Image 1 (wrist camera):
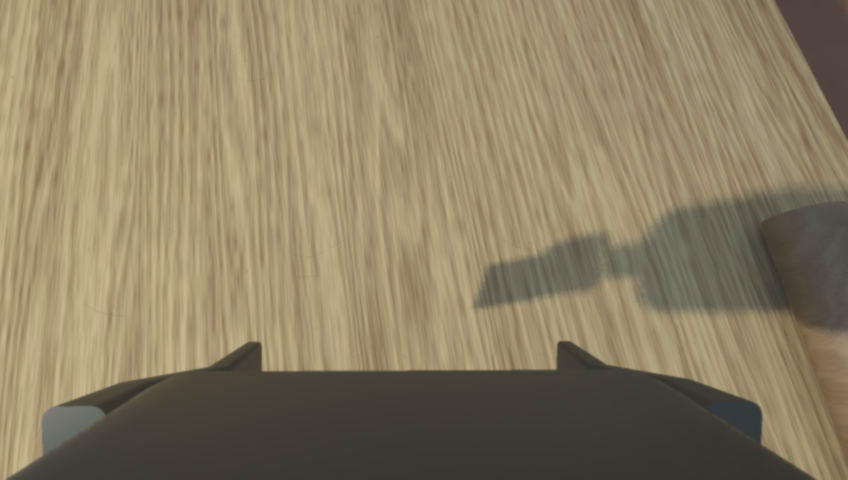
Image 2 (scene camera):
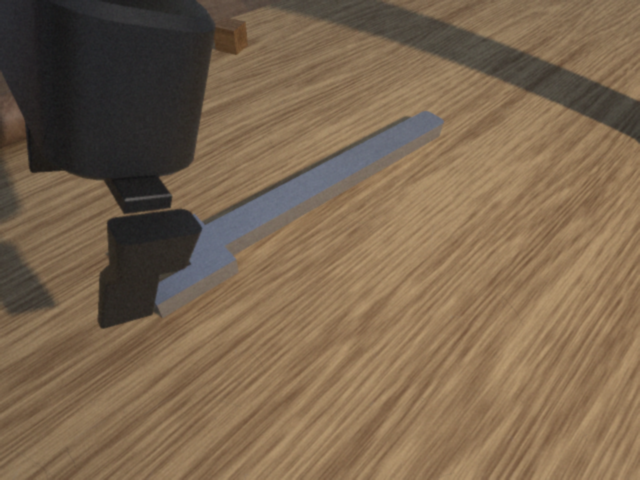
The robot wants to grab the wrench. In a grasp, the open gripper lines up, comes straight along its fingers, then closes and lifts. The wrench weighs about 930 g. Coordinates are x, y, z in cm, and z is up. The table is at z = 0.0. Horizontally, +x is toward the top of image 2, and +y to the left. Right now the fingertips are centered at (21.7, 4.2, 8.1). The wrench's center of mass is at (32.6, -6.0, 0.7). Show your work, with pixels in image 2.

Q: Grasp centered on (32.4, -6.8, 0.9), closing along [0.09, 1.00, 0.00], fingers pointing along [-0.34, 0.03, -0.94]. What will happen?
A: Open fingertips: (242, 189) and (381, 201)
Their height above the table: 0.9 cm
Way in: clear.
The fingers overlap it by 1.0 cm from their tips.
They meet a corner or a slope.
That's too steep for friction to hold.
Answer: It slips out of the fingers as they lift.
